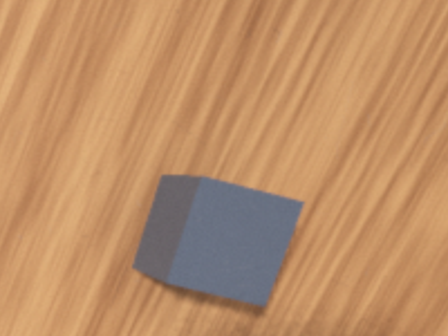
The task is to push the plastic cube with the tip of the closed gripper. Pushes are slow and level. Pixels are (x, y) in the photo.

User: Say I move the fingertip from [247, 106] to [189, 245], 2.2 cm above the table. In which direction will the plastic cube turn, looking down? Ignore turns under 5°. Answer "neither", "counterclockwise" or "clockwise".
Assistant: counterclockwise

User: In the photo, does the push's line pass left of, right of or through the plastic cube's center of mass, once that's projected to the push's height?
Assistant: Left of it

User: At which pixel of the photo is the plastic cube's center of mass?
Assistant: [210, 237]
